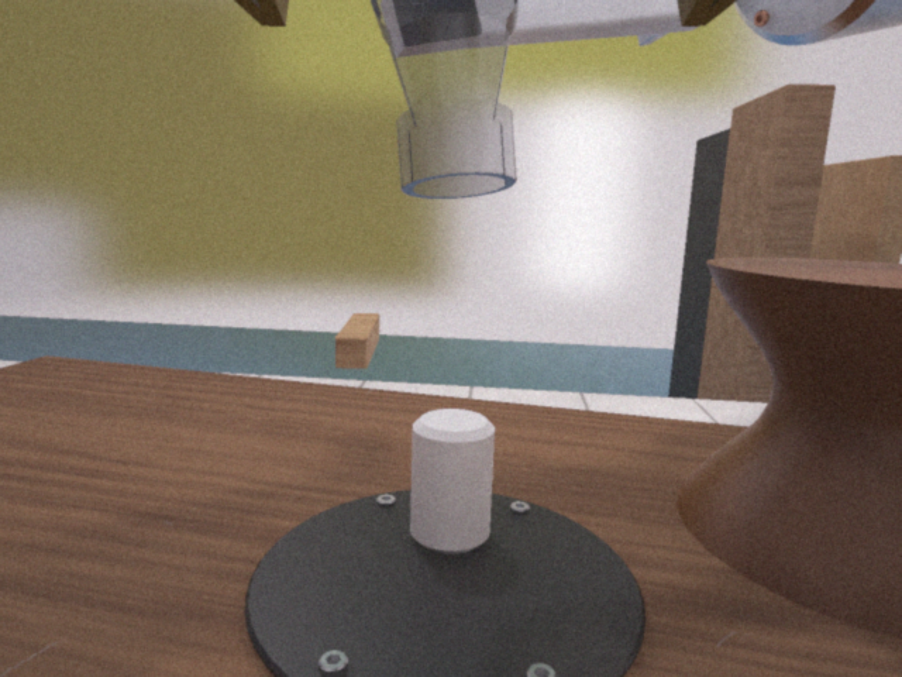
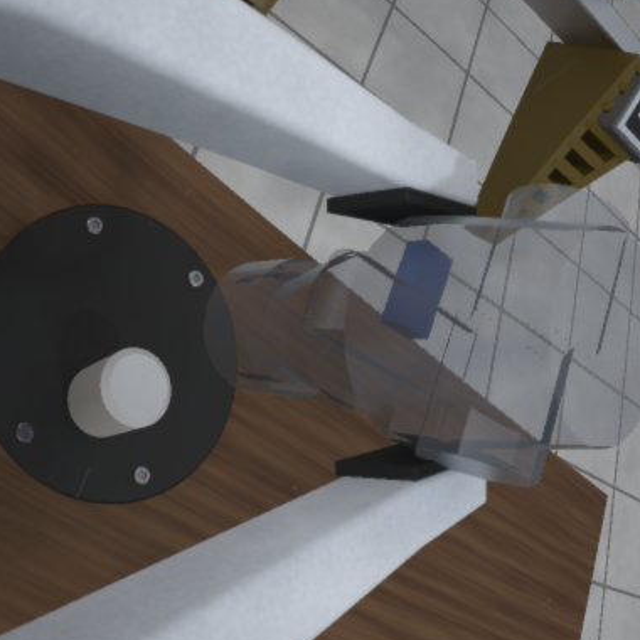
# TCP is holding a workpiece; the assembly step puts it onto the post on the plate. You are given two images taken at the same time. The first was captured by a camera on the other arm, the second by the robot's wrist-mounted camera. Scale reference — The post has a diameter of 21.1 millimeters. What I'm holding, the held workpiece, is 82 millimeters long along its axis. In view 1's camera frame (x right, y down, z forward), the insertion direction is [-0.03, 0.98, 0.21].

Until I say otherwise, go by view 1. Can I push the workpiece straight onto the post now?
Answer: No. Tilt the workpiece's back end 6° right and 11° closer to the camera, pivoting on its leading end. Move the workpiece 0.8 mm right and 4.6 mm farther from the camera. Then slide it straight on.
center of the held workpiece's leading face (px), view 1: (459, 186)
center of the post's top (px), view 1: (453, 419)
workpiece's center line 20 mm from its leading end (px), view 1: (453, 99)
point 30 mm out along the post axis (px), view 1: (458, 303)
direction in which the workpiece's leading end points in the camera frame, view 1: [0.07, 1.00, 0.02]
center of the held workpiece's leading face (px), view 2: (257, 327)
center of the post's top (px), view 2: (139, 386)
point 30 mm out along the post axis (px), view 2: (189, 368)
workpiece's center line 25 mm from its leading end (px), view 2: (334, 329)
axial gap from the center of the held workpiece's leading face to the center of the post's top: 57.7 mm
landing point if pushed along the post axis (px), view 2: (146, 370)
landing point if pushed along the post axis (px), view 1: (450, 425)

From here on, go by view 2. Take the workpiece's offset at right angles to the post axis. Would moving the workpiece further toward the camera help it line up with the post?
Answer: Yes
